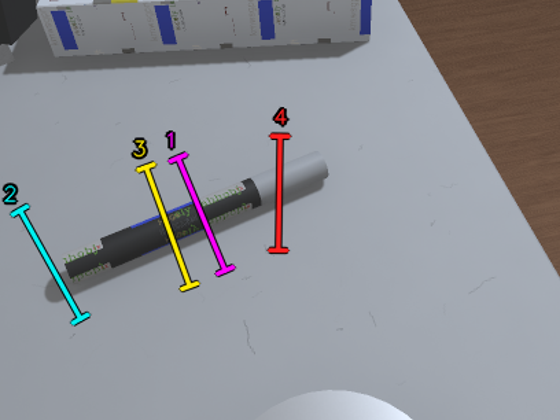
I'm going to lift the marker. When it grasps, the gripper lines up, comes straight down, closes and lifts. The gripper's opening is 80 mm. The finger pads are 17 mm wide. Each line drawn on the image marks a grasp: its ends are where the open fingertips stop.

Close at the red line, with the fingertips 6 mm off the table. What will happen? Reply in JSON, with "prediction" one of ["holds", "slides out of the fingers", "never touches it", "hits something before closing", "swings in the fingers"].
{"prediction": "holds"}
